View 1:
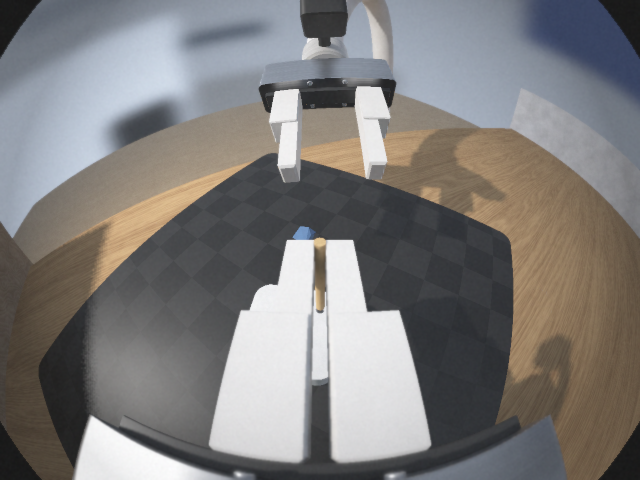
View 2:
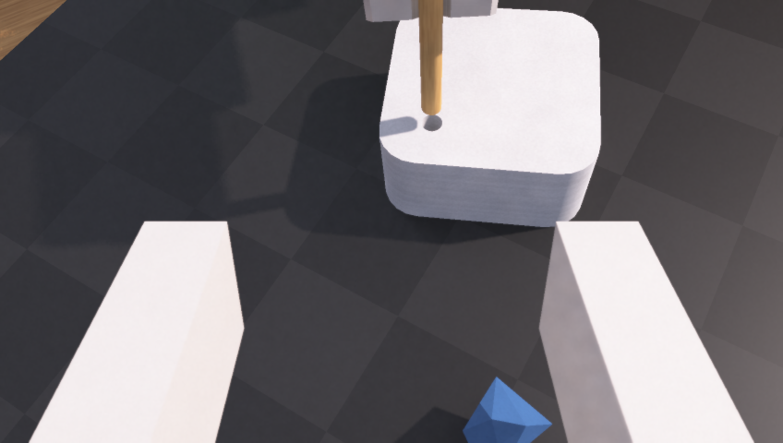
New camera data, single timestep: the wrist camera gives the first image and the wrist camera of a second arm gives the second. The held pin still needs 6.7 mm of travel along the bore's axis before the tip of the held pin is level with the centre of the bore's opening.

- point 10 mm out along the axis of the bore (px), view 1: (320, 303)
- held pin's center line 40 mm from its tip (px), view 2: (430, 13)
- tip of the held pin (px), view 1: (320, 306)
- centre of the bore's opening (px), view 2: (431, 122)
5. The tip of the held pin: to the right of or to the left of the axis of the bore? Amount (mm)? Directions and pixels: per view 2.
left, 0.1 mm
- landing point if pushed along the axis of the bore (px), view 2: (431, 120)
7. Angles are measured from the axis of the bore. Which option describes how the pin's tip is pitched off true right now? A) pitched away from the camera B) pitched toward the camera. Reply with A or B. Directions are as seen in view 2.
A
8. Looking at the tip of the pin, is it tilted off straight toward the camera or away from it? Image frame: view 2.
Away
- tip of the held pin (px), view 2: (431, 106)
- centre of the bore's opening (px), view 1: (320, 309)
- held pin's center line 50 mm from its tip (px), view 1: (320, 258)
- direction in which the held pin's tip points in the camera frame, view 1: [0.00, 0.73, 0.68]
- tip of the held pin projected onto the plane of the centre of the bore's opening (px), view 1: (320, 310)
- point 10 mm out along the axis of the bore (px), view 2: (431, 102)
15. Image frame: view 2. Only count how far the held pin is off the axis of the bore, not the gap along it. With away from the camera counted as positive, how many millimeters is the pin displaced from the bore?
0.9 mm
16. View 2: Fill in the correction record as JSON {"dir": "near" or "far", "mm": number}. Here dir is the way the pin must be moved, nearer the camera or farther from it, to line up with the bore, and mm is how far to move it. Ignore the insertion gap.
{"dir": "near", "mm": 0.9}
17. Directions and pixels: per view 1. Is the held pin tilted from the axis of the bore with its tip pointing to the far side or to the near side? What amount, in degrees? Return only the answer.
near side, 3.5 degrees
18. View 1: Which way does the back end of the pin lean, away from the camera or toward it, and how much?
Away from the camera, 3.5 degrees.
